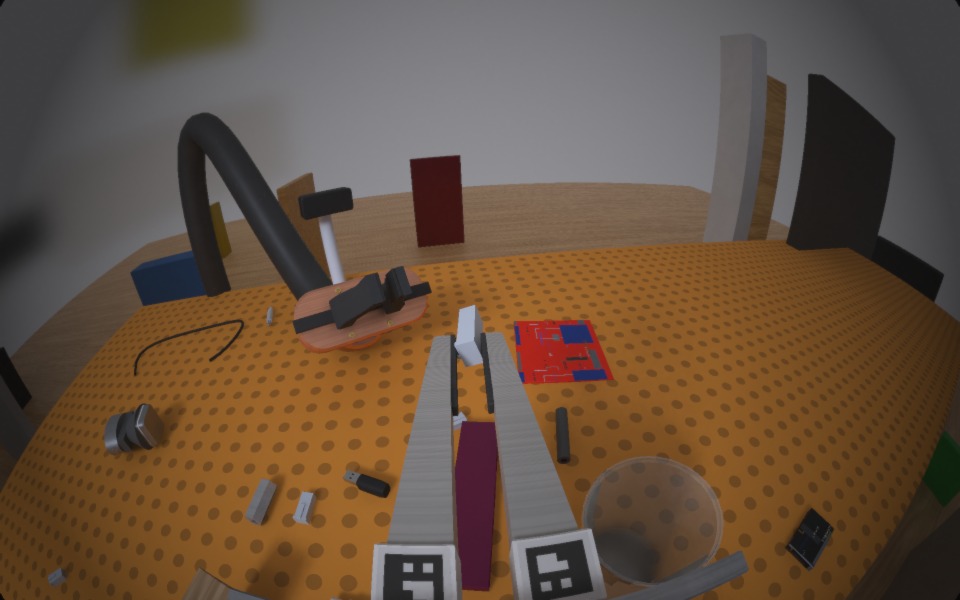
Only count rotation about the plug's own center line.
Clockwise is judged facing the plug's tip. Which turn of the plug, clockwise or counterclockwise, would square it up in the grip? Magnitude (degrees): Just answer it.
18° counterclockwise
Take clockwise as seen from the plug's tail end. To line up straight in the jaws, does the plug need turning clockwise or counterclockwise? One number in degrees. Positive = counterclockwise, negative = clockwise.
-18
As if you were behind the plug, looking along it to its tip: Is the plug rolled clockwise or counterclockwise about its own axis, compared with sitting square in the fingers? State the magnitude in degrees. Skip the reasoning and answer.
18° counterclockwise
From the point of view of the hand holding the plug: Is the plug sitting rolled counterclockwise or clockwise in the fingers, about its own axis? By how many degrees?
18° counterclockwise
